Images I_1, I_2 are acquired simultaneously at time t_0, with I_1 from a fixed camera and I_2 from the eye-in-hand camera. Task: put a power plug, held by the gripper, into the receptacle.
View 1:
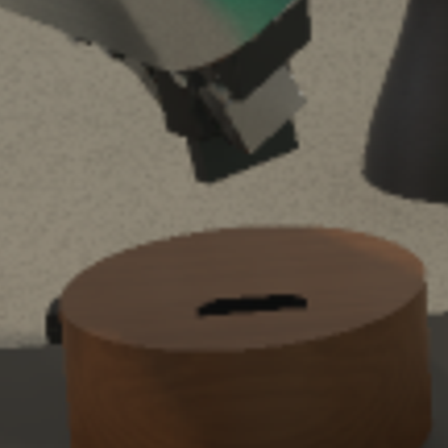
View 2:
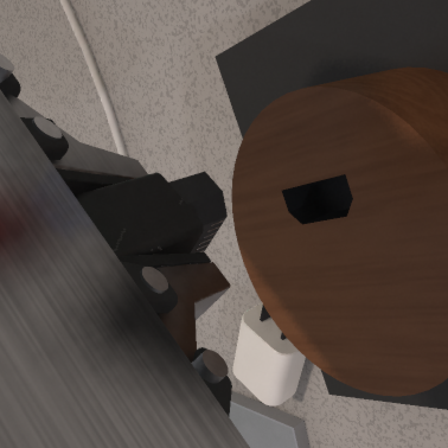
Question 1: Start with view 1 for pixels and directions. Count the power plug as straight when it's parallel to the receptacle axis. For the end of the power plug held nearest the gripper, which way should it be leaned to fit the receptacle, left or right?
right

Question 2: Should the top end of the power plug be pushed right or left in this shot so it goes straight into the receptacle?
Right.

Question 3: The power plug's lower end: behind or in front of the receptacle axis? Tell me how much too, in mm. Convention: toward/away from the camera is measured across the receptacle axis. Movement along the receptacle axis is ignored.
In front, 5.2 mm

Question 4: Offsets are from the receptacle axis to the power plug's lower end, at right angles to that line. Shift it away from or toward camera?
Away

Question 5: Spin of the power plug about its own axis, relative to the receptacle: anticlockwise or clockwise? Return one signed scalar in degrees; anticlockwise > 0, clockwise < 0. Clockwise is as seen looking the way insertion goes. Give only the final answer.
31
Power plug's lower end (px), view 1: (243, 164)
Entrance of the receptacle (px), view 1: (252, 304)
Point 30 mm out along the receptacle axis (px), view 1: (244, 174)
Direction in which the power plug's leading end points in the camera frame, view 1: [0.16, 0.95, 0.27]
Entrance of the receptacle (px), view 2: (317, 201)
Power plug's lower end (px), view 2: (198, 224)
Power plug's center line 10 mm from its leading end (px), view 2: (160, 239)
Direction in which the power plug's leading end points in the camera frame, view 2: [0.53, -0.31, 0.79]
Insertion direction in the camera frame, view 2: [0.65, -0.33, 0.69]
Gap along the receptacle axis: 34.0 mm
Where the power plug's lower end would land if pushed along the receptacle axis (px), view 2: (311, 181)
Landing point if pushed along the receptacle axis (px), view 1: (252, 312)
